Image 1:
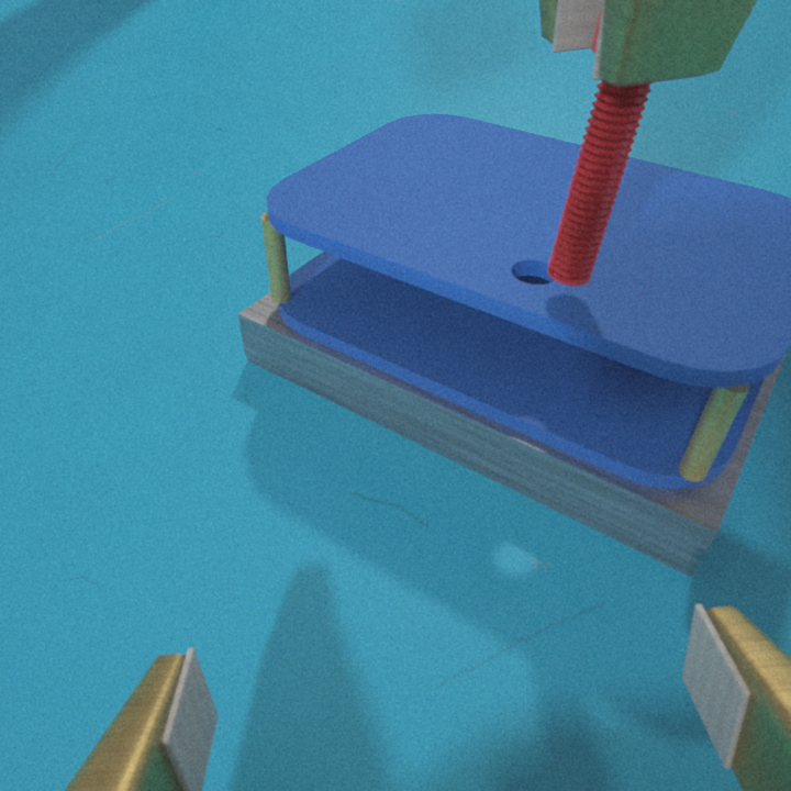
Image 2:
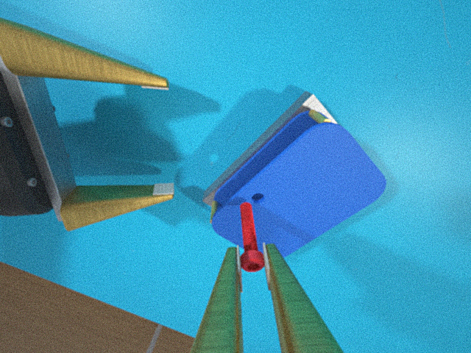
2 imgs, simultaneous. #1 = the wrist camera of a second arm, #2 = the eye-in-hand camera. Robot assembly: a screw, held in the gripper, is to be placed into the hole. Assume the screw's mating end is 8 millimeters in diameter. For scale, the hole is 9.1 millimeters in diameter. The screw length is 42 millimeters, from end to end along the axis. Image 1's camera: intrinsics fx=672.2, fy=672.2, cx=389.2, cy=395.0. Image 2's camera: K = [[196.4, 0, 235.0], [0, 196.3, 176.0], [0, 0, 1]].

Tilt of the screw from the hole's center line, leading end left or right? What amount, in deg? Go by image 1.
left, 4°
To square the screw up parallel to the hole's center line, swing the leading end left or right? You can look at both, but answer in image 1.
right
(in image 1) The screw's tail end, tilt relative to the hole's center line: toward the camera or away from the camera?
away
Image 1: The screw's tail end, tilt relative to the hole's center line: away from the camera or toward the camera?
away
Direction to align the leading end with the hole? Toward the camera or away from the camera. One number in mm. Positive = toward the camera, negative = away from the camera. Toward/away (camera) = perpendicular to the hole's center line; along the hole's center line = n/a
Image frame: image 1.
-6.9
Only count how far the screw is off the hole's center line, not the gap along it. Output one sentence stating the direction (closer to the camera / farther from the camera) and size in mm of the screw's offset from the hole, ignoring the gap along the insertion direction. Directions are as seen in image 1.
The screw is 6.9 mm closer to the camera.
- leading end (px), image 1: x=568, y=275
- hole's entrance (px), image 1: x=534, y=272
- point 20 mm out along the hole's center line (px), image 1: x=552, y=173
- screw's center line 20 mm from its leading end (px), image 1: x=599, y=168
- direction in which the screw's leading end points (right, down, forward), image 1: [-0.09, 0.76, 0.65]
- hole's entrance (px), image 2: x=258, y=198
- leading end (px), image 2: x=245, y=206
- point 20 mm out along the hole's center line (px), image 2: x=262, y=219
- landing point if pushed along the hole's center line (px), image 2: x=245, y=201
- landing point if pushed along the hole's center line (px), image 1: x=563, y=296
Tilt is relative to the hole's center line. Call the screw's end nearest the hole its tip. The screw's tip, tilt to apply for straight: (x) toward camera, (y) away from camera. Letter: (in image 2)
y
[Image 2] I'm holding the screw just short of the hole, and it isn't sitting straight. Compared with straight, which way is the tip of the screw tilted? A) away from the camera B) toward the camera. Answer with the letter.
B
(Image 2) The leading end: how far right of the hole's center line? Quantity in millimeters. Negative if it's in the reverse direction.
-9.2
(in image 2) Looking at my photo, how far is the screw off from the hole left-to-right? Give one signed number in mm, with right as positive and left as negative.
-9.2 mm
